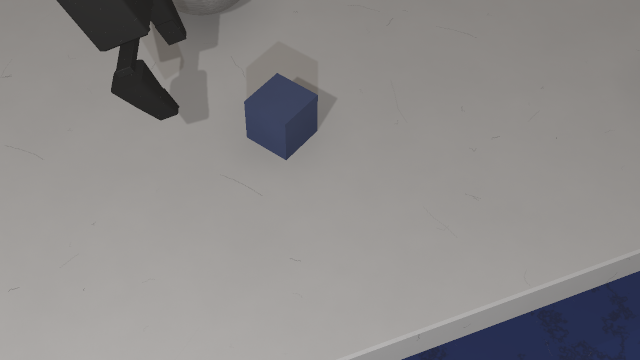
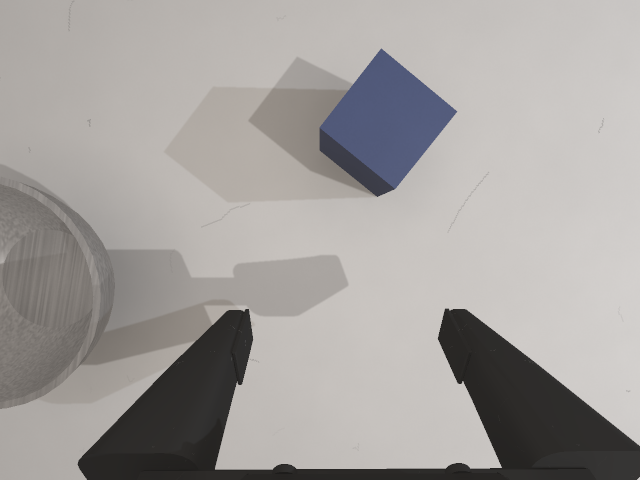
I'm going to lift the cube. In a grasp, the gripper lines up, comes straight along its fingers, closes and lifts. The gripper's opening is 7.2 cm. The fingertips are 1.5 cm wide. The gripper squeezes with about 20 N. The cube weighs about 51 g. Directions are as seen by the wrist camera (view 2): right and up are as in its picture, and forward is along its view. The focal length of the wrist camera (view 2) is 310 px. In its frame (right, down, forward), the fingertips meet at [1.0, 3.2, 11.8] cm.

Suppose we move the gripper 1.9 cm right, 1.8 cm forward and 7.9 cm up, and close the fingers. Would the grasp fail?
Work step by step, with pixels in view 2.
Open fingertips: [302, 131] and [467, 131]
Their height above the table: 2.5 cm
Way in: clear.
The fingers overlap it by 1.9 cm from their tips.
Width at the pads: 5.3 cm
Once gripped, the pads press on it head-on.
Weight: about 51 g
Center of mass: [378, 133]
The pads can hold that.
Answer: No.

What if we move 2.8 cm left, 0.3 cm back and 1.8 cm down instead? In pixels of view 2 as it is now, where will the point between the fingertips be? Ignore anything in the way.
[270, 374]

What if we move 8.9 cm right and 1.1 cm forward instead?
[558, 316]

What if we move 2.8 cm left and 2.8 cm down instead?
[272, 397]

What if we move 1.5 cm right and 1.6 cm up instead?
[386, 281]

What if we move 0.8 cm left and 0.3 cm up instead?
[325, 316]

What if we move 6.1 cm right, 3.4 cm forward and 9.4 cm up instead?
[465, 111]

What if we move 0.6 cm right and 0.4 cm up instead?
[363, 312]
